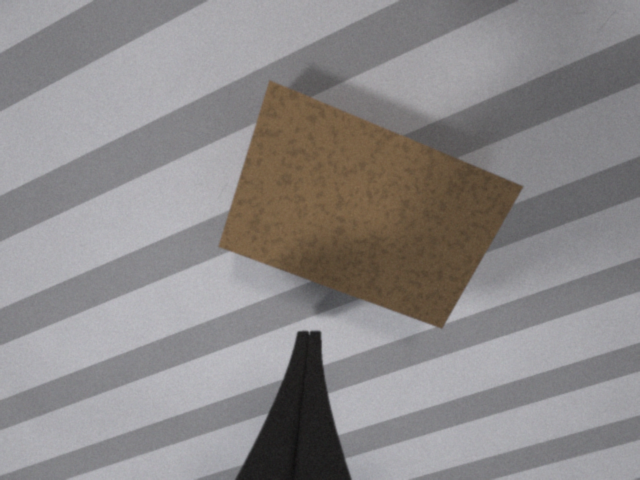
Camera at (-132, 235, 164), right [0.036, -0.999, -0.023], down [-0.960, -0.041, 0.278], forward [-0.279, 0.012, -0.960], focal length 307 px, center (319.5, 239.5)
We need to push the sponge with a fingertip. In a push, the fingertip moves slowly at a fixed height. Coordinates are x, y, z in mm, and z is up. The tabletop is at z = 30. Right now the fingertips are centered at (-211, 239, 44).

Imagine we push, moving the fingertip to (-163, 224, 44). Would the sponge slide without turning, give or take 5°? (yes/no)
yes

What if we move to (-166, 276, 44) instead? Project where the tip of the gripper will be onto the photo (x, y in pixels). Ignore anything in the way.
(222, 234)

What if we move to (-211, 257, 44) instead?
(268, 334)

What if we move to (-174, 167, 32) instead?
(475, 255)
